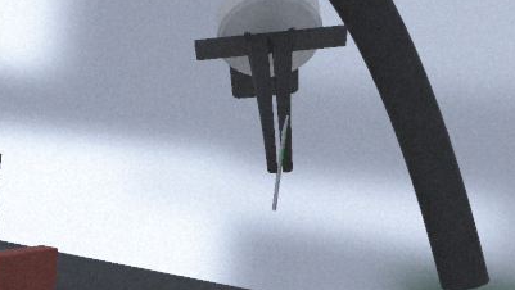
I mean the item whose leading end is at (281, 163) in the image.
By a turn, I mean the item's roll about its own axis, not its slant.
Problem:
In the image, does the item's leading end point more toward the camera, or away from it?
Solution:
Toward
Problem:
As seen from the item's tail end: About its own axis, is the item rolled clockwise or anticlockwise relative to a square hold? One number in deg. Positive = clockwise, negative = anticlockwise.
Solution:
-10
